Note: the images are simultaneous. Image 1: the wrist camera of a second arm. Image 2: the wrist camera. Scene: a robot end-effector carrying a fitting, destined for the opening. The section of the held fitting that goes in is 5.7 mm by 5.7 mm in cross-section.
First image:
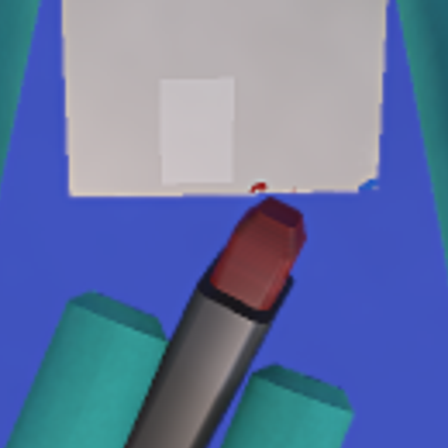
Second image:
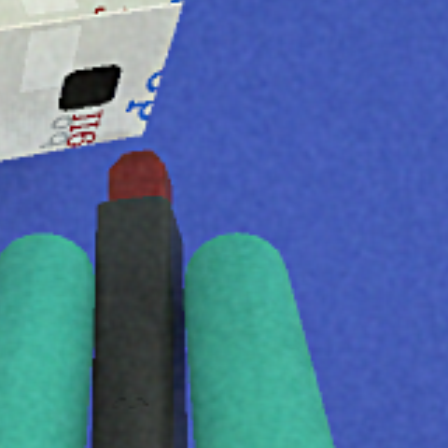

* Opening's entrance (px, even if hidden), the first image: (255, 124)
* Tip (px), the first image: (281, 212)
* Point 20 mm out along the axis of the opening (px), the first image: (252, 325)
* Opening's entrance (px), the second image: (89, 88)
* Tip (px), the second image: (140, 161)
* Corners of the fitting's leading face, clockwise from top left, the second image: (120, 153), (154, 149), (160, 169), (127, 173)
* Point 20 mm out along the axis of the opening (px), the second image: (161, 246)
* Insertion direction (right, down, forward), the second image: [-0.36, -0.80, 0.49]
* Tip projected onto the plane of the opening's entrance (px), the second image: (109, 93)
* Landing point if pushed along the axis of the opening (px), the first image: (283, 116)
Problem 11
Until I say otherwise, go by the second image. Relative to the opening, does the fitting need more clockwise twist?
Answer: Yes.
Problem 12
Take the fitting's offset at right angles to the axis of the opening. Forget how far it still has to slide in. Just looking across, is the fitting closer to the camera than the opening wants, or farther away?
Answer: farther away
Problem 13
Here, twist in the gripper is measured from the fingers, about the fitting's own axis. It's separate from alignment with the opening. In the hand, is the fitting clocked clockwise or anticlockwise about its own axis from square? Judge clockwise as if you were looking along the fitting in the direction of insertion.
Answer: Anticlockwise
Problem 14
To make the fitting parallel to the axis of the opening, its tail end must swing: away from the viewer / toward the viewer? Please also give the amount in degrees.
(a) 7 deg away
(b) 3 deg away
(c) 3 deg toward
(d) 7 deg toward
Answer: a
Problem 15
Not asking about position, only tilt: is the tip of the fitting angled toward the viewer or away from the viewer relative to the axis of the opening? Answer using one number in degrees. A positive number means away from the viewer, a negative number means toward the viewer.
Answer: 7
